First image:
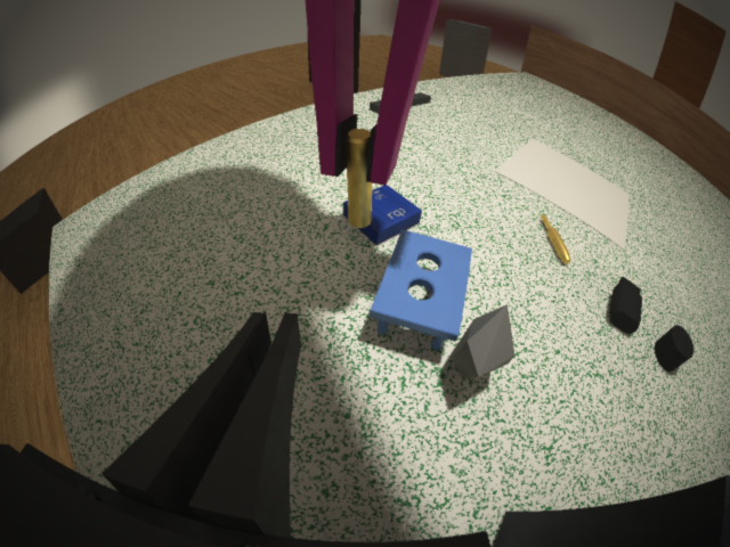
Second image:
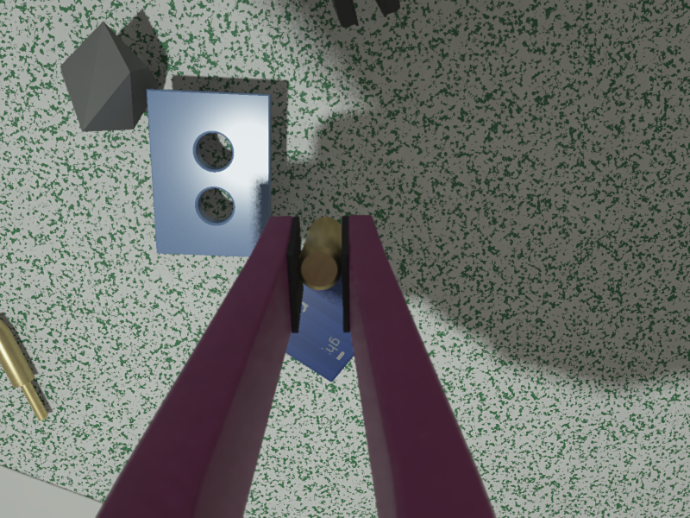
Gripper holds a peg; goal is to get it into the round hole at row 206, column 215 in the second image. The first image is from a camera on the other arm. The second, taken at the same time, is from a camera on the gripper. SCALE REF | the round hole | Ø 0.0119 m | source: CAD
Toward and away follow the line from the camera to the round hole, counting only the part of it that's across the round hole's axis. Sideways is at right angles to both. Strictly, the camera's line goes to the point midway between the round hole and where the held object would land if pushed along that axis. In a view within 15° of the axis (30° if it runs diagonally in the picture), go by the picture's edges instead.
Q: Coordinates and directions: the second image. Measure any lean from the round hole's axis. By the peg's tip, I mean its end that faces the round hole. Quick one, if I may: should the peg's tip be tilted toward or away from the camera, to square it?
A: Toward
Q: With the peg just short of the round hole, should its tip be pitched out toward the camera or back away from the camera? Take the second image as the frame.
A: Out toward the camera
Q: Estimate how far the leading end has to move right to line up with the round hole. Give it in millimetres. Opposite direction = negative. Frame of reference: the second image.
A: -36.0
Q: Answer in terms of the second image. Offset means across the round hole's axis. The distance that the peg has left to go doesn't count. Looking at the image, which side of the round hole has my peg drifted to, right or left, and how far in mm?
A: Right, 36.0 mm
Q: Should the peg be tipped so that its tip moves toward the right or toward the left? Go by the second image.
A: Its tip should move toward the left.
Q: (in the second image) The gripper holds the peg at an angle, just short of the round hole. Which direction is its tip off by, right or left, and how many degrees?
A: Right, 2.7 degrees
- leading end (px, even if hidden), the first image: (359, 221)
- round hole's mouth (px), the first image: (428, 260)
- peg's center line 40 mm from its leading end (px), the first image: (359, 153)
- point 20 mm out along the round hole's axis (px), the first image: (437, 229)
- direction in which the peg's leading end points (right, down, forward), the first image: [-0.01, 0.56, 0.83]
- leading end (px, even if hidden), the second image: (325, 233)
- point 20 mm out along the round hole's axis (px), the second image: (201, 221)
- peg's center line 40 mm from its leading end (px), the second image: (320, 261)
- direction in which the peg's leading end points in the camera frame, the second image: [0.00, -0.22, 0.98]
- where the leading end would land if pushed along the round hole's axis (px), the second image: (326, 225)
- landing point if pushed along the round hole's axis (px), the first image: (359, 234)
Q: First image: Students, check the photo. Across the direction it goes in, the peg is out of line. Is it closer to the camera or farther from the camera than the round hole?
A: Farther
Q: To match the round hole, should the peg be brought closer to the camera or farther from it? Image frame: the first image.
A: Closer
